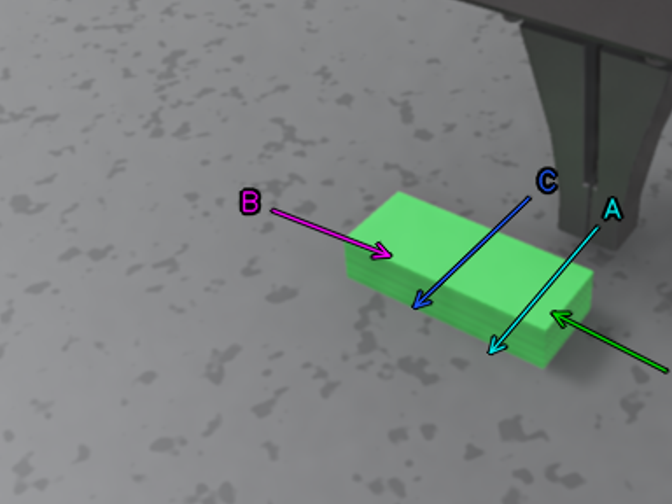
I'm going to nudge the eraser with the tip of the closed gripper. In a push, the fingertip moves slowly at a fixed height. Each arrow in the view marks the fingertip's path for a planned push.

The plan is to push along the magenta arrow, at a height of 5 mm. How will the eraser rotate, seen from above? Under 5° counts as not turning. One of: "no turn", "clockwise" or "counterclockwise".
no turn
